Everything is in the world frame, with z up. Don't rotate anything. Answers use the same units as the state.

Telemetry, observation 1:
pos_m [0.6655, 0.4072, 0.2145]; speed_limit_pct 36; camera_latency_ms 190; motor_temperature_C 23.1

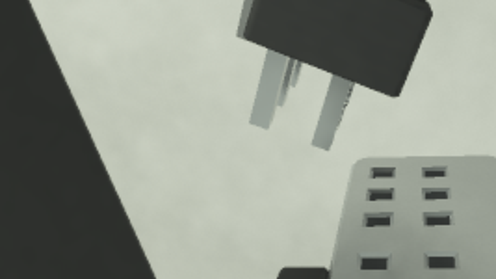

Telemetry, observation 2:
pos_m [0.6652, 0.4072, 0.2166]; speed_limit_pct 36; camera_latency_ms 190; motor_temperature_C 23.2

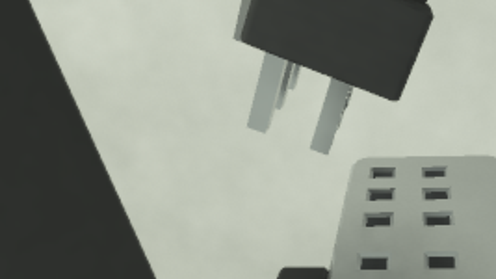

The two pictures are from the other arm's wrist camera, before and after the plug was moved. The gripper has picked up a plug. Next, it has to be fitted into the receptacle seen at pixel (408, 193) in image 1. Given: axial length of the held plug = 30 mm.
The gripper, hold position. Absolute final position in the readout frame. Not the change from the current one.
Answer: [0.6652, 0.4072, 0.2166]
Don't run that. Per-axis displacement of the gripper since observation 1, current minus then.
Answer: [-0.0003, 0.0000, 0.0021]
